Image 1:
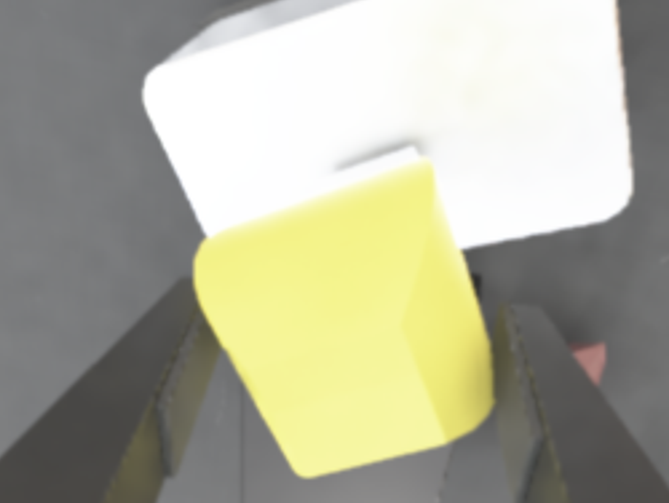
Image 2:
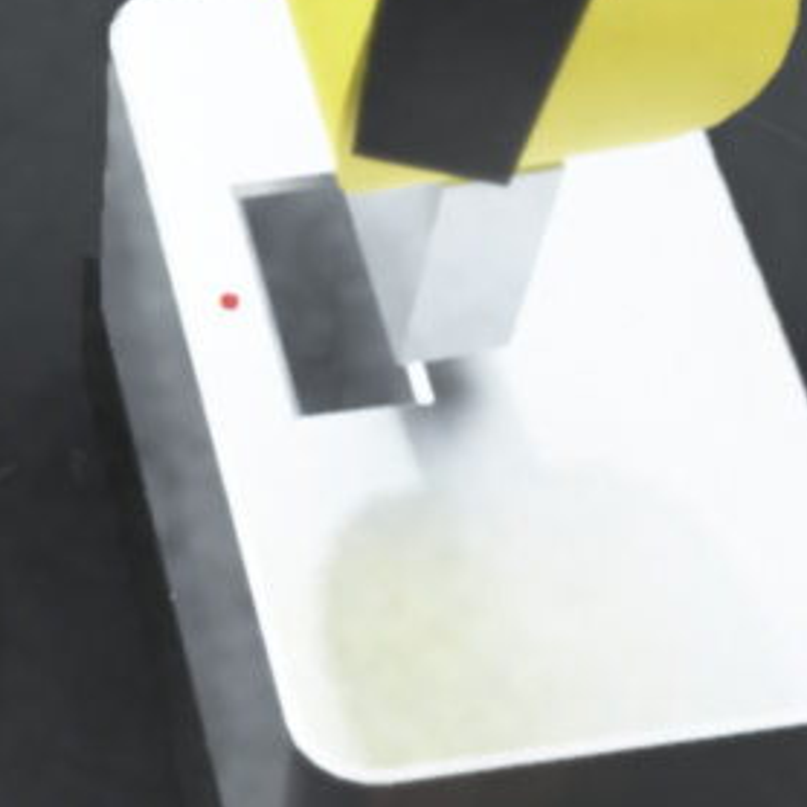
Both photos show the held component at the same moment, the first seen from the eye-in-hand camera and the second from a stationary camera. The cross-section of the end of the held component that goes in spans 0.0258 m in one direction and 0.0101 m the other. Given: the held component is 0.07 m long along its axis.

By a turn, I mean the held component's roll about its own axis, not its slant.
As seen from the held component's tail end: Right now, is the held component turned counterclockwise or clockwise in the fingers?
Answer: counterclockwise

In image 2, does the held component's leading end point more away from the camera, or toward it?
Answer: away
